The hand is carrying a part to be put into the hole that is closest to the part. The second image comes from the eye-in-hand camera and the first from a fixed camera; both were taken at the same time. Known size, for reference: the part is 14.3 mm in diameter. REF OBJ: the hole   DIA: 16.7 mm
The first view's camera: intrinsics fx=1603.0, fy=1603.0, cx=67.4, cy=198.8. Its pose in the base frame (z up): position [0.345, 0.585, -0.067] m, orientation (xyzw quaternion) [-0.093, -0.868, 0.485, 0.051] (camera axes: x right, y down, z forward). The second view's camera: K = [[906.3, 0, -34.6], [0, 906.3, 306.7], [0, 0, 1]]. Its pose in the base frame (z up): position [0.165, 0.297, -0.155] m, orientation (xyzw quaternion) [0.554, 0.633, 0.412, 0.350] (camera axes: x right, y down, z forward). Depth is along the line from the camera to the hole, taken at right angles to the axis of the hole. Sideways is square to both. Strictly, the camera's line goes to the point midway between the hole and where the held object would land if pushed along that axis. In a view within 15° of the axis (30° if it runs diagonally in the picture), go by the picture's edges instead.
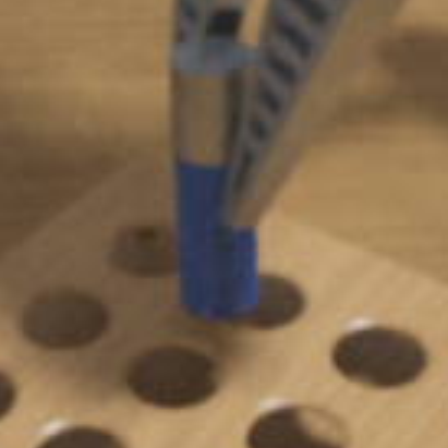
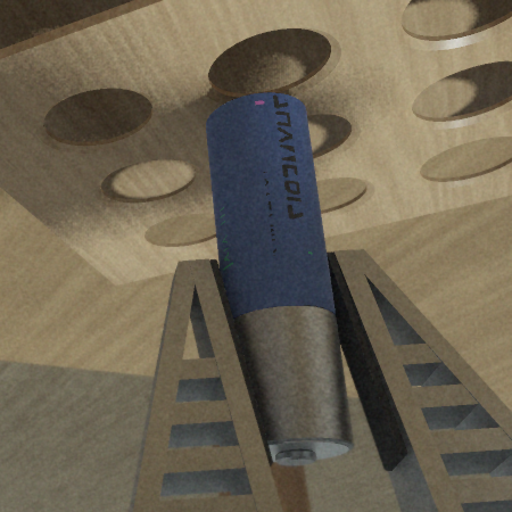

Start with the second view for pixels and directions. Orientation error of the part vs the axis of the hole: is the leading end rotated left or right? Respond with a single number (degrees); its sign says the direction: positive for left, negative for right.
-3.2
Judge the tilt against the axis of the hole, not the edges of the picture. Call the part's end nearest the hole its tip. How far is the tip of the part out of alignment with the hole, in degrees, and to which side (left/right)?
3.2 degrees, right
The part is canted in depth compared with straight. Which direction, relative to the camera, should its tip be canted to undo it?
Toward the camera
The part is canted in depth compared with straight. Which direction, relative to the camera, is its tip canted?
Away from the camera
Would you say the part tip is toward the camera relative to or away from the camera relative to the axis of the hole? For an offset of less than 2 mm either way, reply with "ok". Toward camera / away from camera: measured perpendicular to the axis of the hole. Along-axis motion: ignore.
Away
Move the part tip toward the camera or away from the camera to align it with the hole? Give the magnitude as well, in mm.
8 mm toward
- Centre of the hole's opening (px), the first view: (259, 298)
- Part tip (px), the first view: (218, 298)
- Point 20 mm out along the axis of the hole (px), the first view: (259, 211)
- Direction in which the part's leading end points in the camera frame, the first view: [0.07, 0.85, 0.53]
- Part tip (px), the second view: (254, 118)
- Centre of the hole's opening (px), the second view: (269, 69)
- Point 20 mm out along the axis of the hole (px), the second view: (295, 197)
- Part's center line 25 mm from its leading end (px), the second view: (273, 273)
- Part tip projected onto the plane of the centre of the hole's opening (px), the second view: (251, 101)
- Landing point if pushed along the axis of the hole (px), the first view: (219, 310)
